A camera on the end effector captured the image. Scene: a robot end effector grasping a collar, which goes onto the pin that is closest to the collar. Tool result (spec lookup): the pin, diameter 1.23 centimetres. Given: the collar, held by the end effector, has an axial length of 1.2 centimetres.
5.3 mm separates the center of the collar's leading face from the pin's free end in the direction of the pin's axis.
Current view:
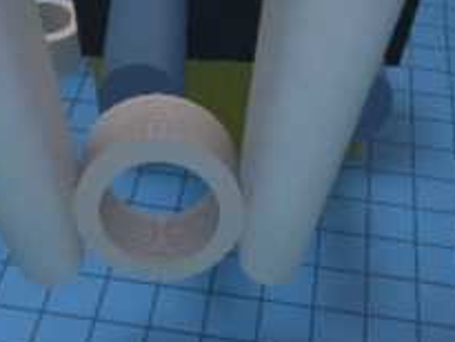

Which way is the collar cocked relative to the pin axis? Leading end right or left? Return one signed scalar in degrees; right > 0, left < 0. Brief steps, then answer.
Leading end at (160, 169)
10 mm back along its center line: (160, 208)
If it were straight, that would be at (157, 219)
The difference has a component of 1.3 px right
At about 7.25 px/mm, that's 1.3 / 7.25 = 0.2 mm
Its tail end leans asin(0.2 / 10) = 1° that way, so its leading end points left
Final answer: -1

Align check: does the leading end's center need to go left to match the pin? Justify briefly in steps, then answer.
Leading end at (160, 169), pin at (141, 103)
Gap along the axis ≈ 5.3 mm
Pushed straight on, it lands at (161, 145)
Its miss has a component of 22.2 px right
Scale that way ≈ 6.83 px/mm
Offset = 22.2 / 6.83 = 3.3 mm
Final answer: Yes

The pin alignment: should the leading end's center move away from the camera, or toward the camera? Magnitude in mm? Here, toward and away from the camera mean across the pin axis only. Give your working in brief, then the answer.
Leading end at (160, 169), pin at (141, 103)
Gap along the axis ≈ 5.3 mm
Pushed straight on, it lands at (161, 145)
Its miss has a component of 39.3 px away from the camera
Scale that way ≈ 5.62 px/mm
Offset = 39.3 / 5.62 = 7.0 mm
Final answer: Toward, 7.0 mm

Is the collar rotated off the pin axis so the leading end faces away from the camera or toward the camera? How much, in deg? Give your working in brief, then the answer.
Leading end at (160, 169)
10 mm back along its center line: (160, 208)
If it were straight, that would be at (157, 219)
The difference has a component of 10.3 px toward the camera
At about 5.09 px/mm, that's 10.3 / 5.09 = 2.0 mm
Its tail end leans asin(2.0 / 10) = 12° that way, so its leading end points away from the camera
Final answer: Away, 12°
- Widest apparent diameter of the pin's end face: 88 px
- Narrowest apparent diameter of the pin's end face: 73 px
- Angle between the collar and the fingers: 67°
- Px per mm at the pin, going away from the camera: 6.0
